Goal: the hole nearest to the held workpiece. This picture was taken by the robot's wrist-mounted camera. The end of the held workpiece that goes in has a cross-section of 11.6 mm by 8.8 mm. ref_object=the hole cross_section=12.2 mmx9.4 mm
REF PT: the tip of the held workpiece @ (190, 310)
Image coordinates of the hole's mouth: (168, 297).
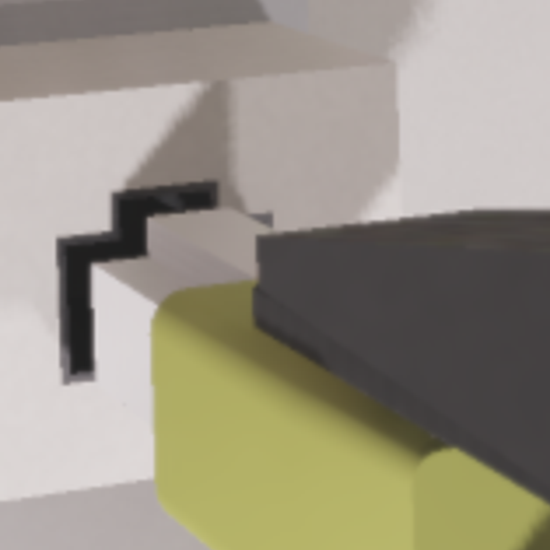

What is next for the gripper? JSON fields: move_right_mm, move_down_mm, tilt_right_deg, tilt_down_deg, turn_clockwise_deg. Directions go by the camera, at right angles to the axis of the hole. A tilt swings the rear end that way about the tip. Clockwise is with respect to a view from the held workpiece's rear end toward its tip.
{"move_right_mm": 0.0, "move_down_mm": 0.0, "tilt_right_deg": 0, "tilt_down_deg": 0, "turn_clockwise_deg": 0}

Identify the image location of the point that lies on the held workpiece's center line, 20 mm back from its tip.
(352, 412)

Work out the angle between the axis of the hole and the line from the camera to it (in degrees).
26

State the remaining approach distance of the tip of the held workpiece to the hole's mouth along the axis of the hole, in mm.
3.1 mm

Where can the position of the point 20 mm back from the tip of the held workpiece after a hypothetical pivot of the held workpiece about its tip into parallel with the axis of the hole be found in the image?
(353, 412)

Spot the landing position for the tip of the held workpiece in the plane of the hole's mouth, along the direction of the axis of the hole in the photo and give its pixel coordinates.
(168, 297)

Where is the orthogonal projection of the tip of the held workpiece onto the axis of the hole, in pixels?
(190, 311)
